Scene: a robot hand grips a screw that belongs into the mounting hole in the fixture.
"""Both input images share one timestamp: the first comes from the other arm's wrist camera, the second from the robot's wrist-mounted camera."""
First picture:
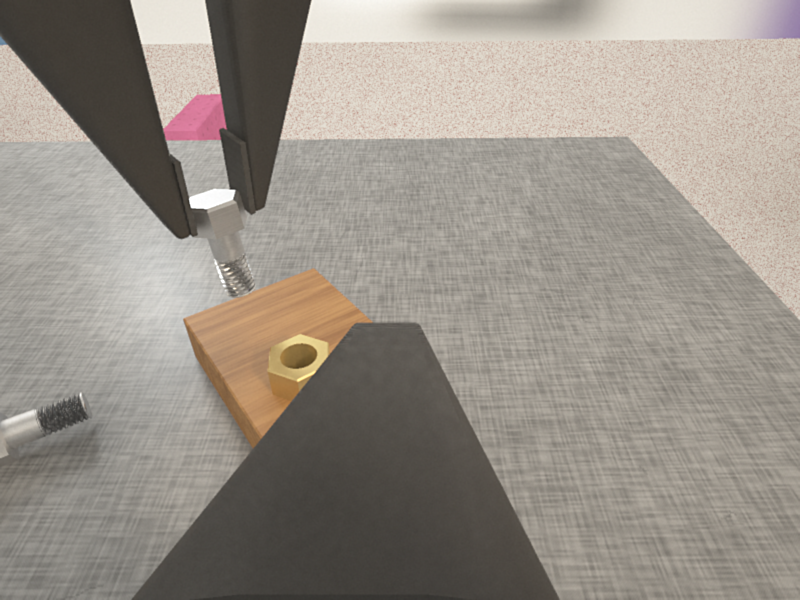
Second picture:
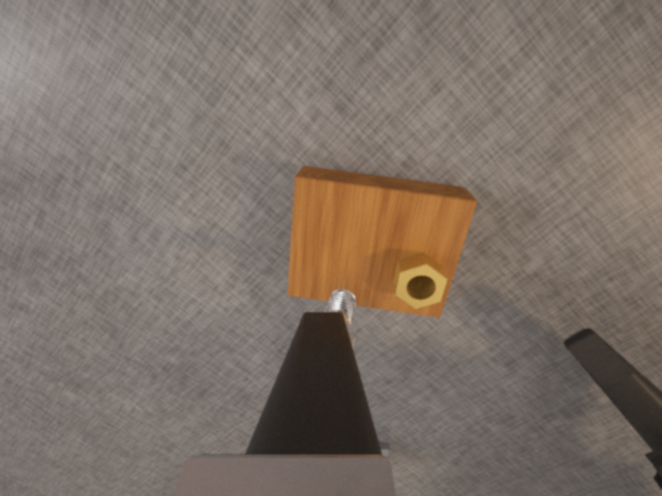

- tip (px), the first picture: (241, 290)
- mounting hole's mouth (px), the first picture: (298, 355)
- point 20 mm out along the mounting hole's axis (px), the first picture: (290, 305)
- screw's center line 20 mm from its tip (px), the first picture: (223, 236)
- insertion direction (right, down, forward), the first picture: [0.01, 0.79, 0.61]
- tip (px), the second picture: (343, 299)
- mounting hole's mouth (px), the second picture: (421, 287)
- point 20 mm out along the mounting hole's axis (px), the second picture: (429, 319)
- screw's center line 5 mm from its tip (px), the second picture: (340, 307)
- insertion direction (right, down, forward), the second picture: [0.09, -0.43, 0.90]
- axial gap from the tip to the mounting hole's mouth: 9 mm
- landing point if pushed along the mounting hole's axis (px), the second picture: (344, 286)
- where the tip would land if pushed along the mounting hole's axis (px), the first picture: (246, 312)

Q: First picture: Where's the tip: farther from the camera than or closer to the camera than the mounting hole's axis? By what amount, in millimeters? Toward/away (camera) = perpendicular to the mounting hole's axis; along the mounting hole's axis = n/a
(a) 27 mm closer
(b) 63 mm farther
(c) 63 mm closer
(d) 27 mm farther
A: d

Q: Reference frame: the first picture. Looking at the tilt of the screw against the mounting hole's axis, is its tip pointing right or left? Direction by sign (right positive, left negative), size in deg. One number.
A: +4

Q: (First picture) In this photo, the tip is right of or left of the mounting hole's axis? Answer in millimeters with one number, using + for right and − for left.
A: -13

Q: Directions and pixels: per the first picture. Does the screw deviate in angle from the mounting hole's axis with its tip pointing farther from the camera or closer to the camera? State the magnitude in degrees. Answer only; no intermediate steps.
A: 6° closer

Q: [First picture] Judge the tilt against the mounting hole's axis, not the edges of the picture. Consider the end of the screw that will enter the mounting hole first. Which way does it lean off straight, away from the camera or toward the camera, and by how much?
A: Toward the camera, 6°
